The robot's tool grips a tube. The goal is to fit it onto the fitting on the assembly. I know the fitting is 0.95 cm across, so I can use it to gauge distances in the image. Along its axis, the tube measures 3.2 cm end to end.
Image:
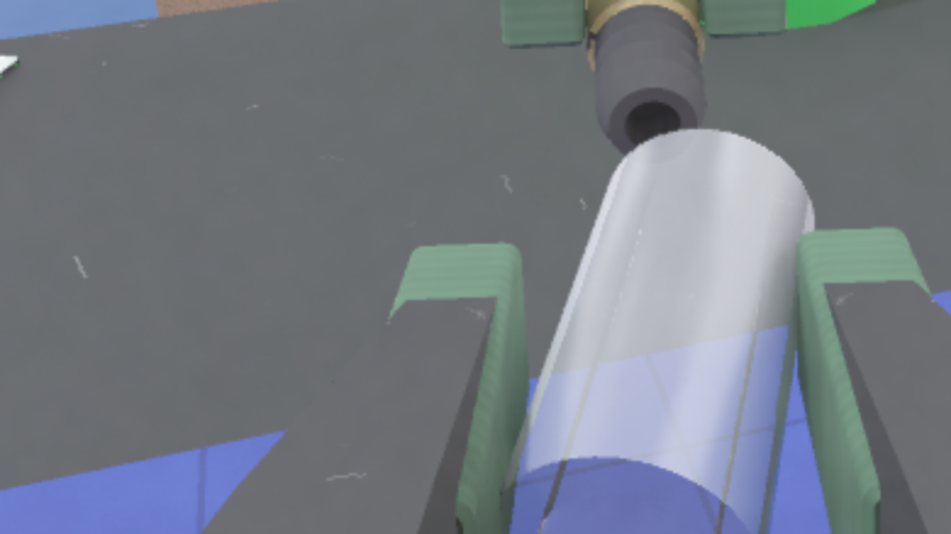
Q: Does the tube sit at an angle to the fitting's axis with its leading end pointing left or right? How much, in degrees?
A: Right, 13.3°
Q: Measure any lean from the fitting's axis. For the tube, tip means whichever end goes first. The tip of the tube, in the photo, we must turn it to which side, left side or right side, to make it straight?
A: left
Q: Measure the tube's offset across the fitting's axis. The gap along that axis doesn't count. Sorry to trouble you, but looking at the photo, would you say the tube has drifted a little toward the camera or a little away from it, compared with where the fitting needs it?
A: toward
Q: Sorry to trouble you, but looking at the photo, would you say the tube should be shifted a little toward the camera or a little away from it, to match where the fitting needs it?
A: away
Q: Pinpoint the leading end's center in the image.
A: (709, 215)
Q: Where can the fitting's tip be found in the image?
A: (652, 126)
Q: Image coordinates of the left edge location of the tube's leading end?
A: (608, 213)
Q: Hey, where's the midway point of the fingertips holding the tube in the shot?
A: (661, 314)
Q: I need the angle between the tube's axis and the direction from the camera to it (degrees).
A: 37.2°
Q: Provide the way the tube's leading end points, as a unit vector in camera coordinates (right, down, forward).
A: [0.17, -0.50, 0.85]
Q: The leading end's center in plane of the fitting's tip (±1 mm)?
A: No
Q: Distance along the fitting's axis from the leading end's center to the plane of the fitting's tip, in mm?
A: 16 mm
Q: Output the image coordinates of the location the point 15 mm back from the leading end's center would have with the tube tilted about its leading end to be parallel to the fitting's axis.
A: (729, 350)
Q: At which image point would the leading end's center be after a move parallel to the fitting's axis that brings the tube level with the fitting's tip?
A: (693, 103)
